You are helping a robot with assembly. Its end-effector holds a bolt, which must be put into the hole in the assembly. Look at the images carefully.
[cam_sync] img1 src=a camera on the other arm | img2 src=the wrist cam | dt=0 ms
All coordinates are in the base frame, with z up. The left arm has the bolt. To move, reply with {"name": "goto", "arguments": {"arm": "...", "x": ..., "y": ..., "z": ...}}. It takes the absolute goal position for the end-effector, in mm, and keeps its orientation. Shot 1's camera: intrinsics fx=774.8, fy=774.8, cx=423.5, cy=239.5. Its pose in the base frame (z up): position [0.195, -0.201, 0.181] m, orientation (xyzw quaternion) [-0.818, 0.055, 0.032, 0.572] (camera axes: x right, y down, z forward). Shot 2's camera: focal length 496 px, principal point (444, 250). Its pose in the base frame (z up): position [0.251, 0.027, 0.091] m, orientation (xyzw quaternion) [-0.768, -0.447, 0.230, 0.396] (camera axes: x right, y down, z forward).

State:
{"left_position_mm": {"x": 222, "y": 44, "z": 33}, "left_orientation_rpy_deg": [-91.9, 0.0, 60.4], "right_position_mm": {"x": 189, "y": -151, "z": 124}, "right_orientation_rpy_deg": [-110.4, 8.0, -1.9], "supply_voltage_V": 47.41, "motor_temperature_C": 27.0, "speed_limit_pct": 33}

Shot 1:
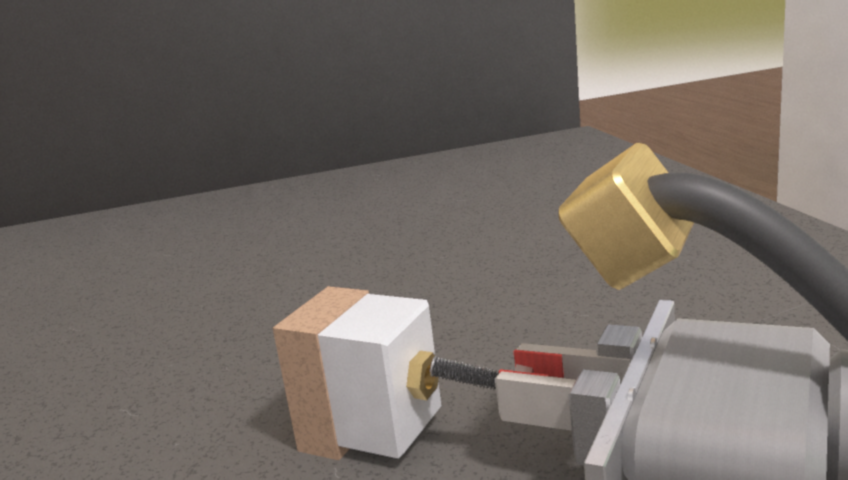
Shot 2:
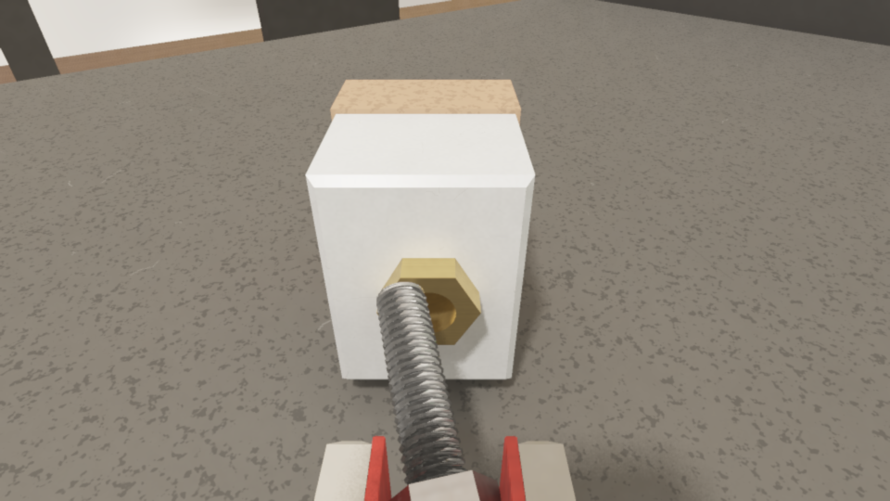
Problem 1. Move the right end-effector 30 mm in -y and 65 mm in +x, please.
{"name": "goto", "arguments": {"arm": "right", "x": 254, "y": -181, "z": 124}}
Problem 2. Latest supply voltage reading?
47.41 V
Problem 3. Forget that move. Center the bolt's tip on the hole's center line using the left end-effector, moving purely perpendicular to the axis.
{"name": "goto", "arguments": {"arm": "left", "x": 224, "y": 48, "z": 26}}
